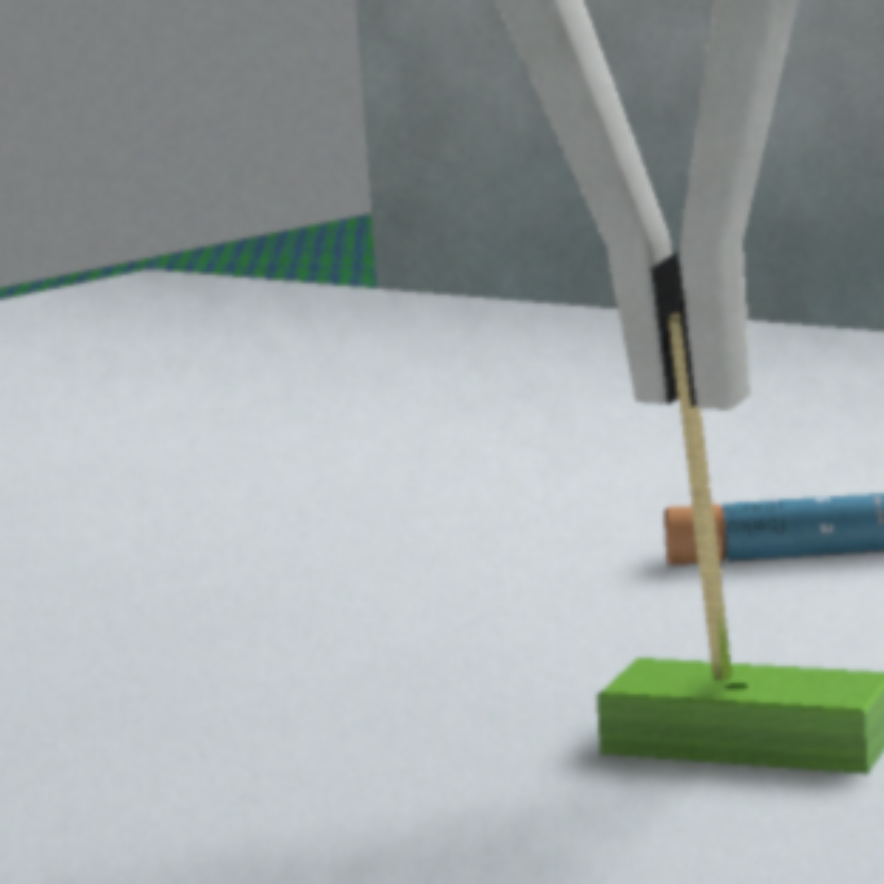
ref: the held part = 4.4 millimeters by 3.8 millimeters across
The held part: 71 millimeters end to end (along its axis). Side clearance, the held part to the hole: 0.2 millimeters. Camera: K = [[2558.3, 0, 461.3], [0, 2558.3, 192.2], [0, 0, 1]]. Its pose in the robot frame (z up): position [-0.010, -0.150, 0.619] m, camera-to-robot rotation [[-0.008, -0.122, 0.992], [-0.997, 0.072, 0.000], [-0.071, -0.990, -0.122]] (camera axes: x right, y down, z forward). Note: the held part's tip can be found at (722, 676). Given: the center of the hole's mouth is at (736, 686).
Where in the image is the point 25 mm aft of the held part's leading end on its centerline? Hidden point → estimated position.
(708, 553)
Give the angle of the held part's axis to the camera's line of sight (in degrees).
64 deg
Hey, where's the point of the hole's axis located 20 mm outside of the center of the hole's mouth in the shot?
(730, 582)
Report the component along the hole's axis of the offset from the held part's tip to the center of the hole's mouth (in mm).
2 mm
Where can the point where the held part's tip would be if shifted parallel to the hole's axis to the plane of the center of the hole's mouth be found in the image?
(723, 685)
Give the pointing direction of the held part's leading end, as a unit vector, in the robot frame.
[0.14, -0.07, -0.99]
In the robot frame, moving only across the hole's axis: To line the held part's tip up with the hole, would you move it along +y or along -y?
-y
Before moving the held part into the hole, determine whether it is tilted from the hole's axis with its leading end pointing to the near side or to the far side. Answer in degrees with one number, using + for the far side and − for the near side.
8
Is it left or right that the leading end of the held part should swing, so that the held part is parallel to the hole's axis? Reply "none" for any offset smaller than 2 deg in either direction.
Left
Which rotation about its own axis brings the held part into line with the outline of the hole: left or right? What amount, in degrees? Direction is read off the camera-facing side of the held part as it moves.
Hard to tell from this view: probably between 4 deg right and 61 deg right. I'd look again from closer, or from another side.
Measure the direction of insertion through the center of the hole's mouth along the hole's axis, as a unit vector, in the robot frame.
[0.00, 0.00, -1.00]
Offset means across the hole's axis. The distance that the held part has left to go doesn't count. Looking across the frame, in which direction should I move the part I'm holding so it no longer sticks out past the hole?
To the right.
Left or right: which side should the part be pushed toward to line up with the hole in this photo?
right
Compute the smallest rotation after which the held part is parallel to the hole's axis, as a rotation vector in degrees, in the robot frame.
[4, 8, 0]
